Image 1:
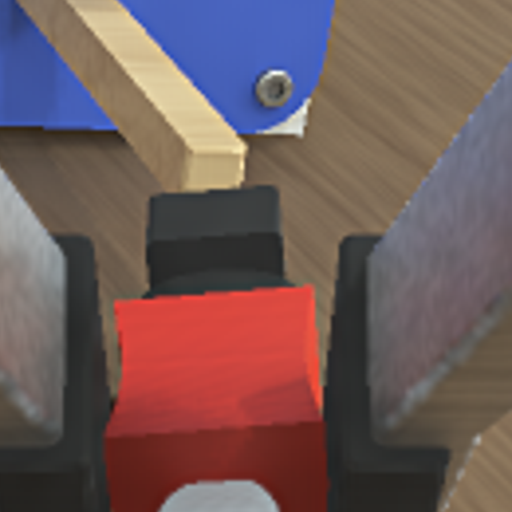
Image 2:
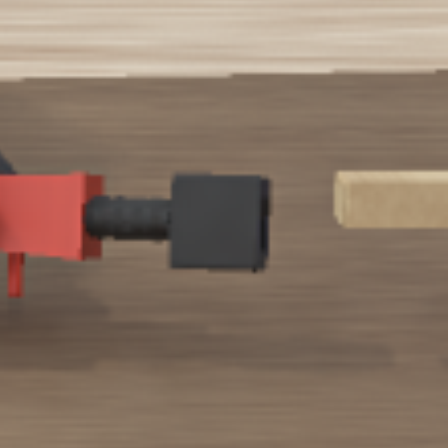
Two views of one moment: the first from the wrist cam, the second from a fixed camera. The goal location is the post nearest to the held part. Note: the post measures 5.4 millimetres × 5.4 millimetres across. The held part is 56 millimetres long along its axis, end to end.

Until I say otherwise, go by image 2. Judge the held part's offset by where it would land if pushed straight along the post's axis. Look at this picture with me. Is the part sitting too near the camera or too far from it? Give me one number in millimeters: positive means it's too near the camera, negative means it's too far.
-2.4 mm
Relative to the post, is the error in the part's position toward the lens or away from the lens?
Away from the lens
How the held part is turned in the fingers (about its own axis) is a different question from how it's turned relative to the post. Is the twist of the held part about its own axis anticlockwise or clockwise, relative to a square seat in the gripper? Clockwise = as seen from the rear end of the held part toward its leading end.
Anticlockwise
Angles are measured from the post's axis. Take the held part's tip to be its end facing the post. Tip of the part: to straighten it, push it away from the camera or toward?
Away
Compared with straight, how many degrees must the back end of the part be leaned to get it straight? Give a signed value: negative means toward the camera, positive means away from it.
-18°
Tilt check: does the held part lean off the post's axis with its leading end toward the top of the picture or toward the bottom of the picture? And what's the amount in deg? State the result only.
Down, 3°
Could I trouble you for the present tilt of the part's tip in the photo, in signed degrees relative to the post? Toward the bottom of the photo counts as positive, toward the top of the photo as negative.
+3°
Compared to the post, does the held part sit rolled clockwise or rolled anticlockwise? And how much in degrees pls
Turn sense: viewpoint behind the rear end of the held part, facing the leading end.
Anticlockwise, 14°
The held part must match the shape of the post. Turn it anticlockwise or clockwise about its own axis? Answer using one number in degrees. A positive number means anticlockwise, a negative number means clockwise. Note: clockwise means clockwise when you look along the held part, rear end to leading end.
-14
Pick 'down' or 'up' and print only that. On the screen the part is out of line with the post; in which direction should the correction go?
up
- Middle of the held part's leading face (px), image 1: (218, 249)
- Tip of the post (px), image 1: (213, 177)
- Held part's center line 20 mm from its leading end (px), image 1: (218, 356)
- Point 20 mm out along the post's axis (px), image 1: (294, 274)
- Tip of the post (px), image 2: (338, 199)
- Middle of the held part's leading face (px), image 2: (264, 224)
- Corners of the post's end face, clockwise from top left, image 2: (335, 175), (343, 185), (341, 223), (333, 214)
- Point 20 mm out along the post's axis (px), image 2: (160, 200)
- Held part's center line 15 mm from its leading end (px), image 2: (131, 218)
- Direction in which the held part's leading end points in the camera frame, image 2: [0.97, 0.05, -0.24]
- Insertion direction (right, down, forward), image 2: [1.00, -0.01, 0.07]
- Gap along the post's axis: 7.8 mm
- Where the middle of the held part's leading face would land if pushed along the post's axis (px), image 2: (333, 223)
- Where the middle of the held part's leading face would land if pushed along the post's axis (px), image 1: (189, 212)
